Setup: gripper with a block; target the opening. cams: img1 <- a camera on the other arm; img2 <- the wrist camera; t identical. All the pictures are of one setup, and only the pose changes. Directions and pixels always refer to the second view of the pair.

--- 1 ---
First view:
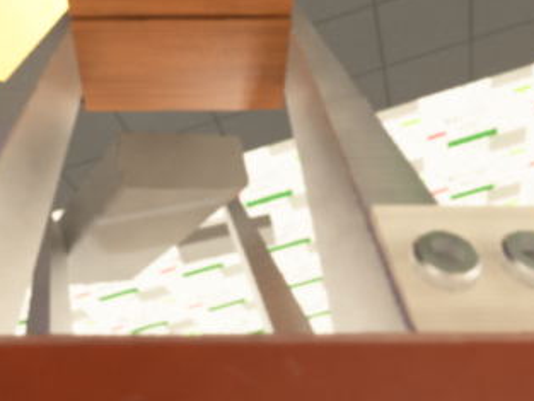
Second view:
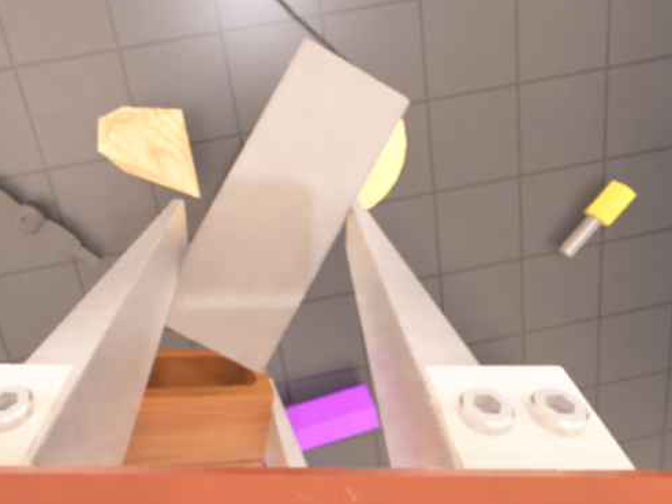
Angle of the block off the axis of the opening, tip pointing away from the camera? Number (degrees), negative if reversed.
-18.2

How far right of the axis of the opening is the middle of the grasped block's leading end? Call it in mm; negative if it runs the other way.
1.7

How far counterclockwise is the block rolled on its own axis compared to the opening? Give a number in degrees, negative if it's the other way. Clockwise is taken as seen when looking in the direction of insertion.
-13.7

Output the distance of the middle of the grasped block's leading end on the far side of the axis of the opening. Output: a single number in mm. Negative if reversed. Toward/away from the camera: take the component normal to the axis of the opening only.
-10.4

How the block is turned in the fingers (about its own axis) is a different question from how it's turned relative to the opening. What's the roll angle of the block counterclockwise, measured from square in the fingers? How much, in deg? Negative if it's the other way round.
7.5

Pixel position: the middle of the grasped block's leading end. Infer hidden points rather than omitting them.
(207, 340)

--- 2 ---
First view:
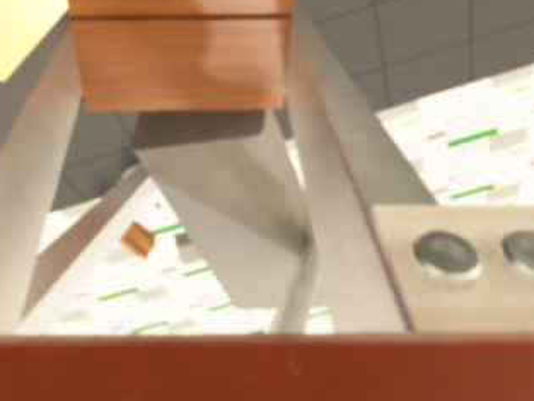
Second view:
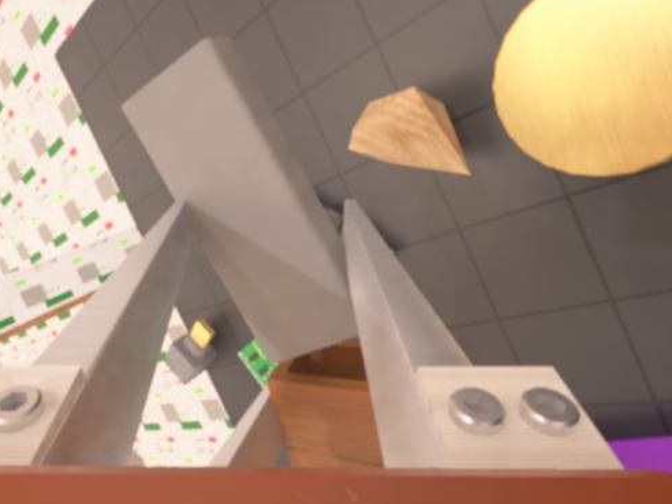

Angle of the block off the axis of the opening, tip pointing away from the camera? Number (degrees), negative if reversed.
-10.7

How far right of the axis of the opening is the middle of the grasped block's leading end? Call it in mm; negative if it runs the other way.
-4.5

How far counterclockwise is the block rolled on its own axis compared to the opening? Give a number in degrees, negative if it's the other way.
8.2

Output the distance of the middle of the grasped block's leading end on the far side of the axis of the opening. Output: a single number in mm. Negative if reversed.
-2.2

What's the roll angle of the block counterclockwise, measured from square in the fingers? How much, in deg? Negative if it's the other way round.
-24.3

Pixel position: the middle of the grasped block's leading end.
(324, 337)

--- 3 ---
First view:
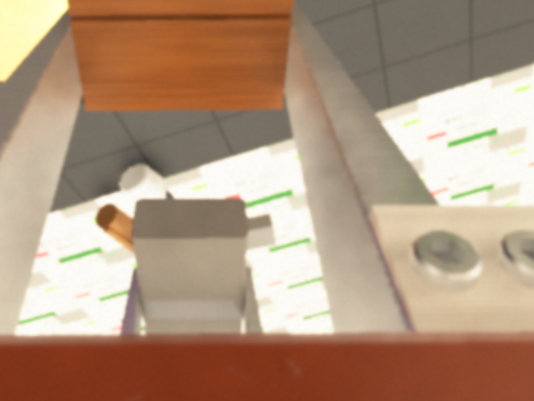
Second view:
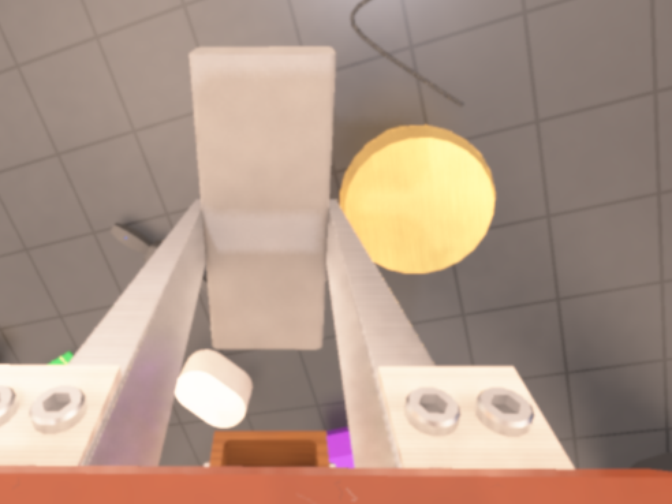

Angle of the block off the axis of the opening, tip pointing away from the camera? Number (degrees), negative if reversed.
0.0

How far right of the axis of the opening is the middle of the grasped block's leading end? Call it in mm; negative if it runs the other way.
0.0

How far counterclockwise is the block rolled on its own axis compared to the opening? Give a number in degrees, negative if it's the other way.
0.0

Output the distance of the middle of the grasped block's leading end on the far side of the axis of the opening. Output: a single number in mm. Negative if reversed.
0.0

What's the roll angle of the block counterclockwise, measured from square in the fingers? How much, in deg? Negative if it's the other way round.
0.0

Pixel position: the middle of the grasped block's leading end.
(267, 334)

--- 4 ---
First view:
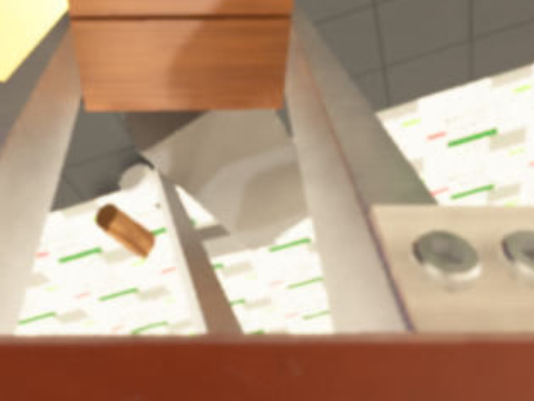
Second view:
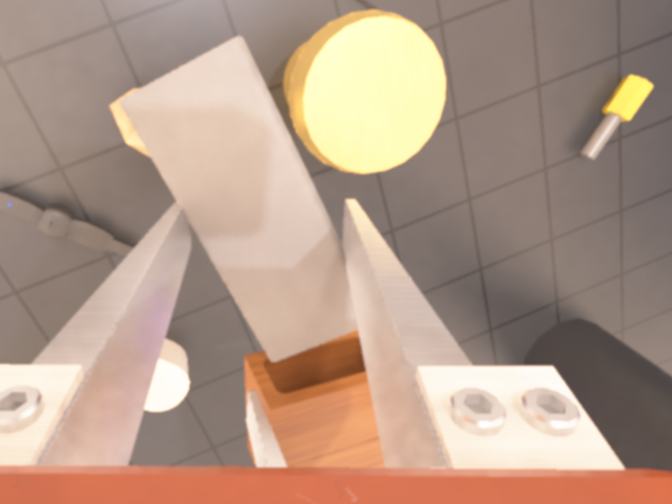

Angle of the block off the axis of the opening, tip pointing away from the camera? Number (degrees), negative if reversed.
-3.1

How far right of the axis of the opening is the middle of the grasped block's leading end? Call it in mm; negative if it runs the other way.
-1.2

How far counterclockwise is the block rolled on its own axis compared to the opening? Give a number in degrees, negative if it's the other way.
-21.1

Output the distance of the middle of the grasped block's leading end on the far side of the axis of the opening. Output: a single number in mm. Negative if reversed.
2.4

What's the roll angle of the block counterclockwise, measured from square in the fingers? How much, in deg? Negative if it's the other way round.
-1.4

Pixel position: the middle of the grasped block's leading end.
(320, 330)

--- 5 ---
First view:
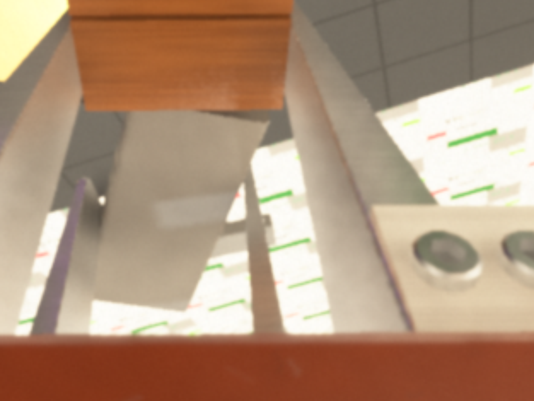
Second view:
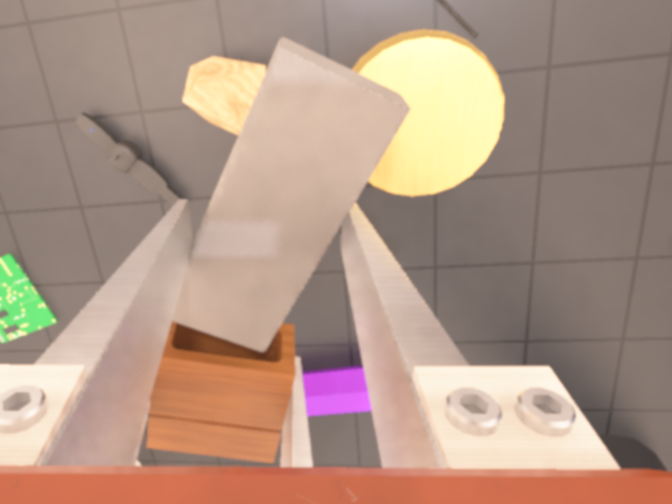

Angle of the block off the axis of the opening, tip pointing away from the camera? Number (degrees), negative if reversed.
2.8

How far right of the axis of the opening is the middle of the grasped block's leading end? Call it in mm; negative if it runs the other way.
-3.9

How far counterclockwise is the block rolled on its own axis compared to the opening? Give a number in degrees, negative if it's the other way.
0.0

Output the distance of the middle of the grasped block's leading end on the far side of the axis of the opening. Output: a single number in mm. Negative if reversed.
0.6

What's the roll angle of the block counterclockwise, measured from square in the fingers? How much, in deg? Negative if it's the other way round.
-1.0

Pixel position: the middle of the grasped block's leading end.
(218, 320)

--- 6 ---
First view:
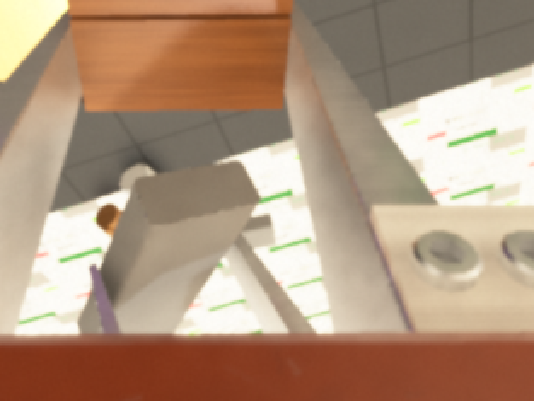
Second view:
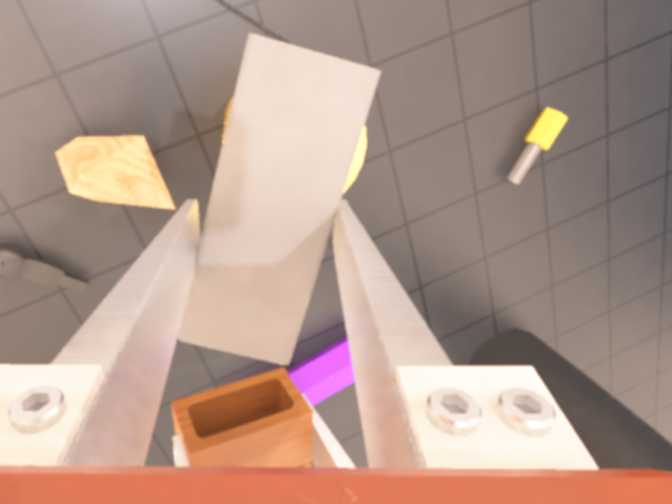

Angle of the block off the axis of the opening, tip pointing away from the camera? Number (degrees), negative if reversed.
-8.5

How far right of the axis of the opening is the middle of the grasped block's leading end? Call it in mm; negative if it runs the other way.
-0.7

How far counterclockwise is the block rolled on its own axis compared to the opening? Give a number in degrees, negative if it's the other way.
-24.3

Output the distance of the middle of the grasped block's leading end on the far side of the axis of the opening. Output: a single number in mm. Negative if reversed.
-7.2

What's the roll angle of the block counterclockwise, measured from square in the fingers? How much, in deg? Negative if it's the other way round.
1.4

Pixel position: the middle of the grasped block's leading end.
(235, 341)
